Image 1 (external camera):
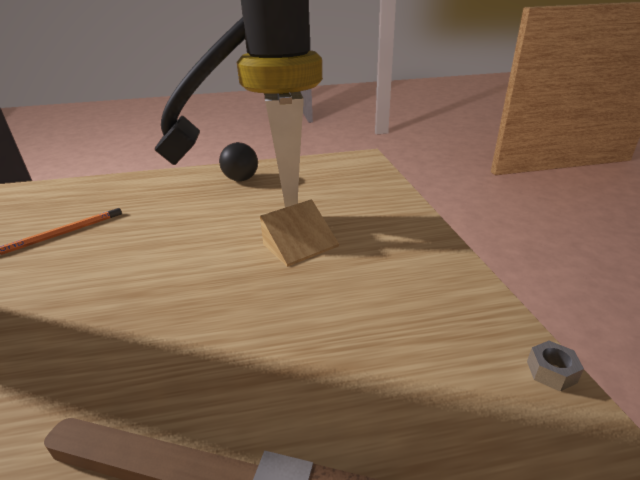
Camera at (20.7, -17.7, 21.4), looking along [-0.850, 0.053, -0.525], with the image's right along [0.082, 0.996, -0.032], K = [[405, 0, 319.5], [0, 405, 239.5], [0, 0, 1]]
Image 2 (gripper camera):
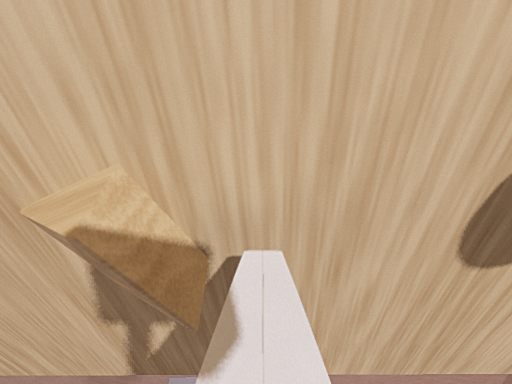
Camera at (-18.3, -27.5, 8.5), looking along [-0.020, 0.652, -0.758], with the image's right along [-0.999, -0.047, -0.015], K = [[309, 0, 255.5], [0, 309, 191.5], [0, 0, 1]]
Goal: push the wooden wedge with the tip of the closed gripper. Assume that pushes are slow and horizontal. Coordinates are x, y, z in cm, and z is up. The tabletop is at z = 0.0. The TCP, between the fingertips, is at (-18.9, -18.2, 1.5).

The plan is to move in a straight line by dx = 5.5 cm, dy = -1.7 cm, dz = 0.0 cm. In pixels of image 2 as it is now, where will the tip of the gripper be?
(100, 221)

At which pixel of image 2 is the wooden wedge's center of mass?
(126, 252)

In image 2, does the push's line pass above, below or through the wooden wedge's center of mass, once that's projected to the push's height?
Above it

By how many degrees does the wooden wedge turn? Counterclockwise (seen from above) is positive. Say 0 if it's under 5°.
24
